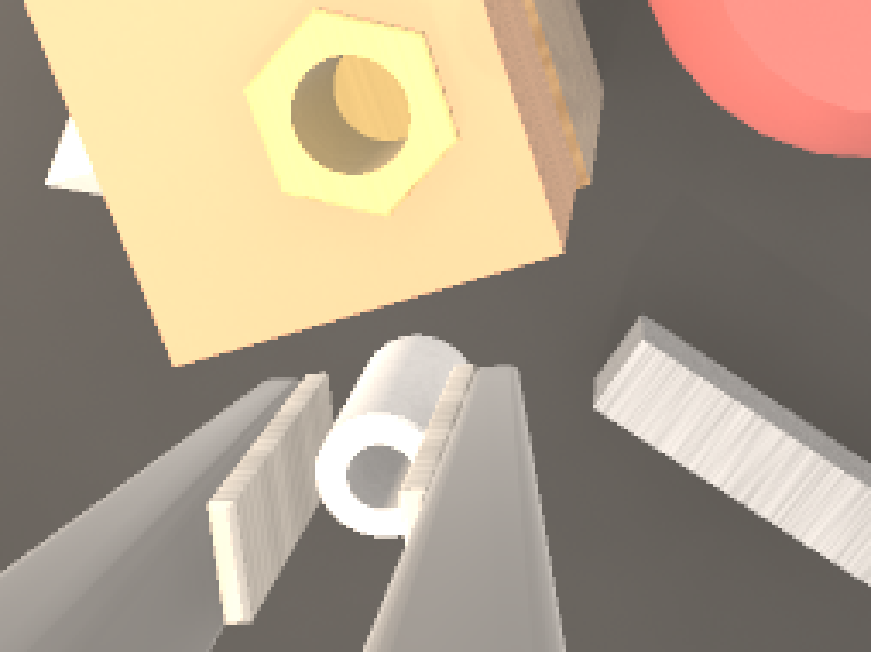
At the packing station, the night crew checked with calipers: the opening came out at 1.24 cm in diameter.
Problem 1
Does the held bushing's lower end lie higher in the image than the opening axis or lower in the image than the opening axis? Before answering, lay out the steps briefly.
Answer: Tip at [419, 389], opening at [350, 115]
Gap along the axis ≈ 14.5 mm
Pushed straight in, it lands at [439, 343]
Its miss has a component of 227.3 px down in the image
Scale that way ≈ 9.26 px/mm
Offset = 227.3 / 9.26 = 24.5 mm
So: lower
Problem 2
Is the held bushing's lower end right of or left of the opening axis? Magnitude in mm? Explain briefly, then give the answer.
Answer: Tip at [419, 389], opening at [350, 115]
Gap along the axis ≈ 14.5 mm
Pushed straight in, it lands at [439, 343]
Its miss has a component of 79.2 px right
Scale that way ≈ 9.47 px/mm
Offset = 79.2 / 9.47 = 8.4 mm
So: right, 8.4 mm
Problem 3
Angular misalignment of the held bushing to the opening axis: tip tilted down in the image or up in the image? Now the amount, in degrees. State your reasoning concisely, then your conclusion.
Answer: Tip at [419, 389]
20 mm back along its center line: [384, 471]
If it were straight, that would be at [384, 471]
The difference has a component of 0.0 px down in the image
At about 11.12 px/mm, that's 0.0 / 11.12 = 0.0 mm
Its rear end leans asin(0.0 / 20) = 0° that way
So: 0 degrees
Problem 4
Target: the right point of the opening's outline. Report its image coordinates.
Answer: [410, 115]
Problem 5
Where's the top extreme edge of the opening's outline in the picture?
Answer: [347, 54]
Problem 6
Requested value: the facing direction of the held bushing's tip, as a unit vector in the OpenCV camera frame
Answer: [0.02, -0.27, 0.96]
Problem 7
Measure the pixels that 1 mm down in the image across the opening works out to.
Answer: 9.7
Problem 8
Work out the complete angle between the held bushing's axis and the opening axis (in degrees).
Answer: 0 degrees
